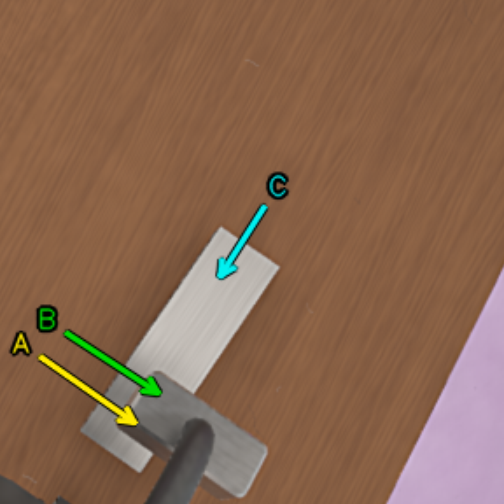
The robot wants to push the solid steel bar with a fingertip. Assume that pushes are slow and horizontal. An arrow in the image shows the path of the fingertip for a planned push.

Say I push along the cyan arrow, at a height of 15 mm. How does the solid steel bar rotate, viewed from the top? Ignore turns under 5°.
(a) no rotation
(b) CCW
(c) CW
a
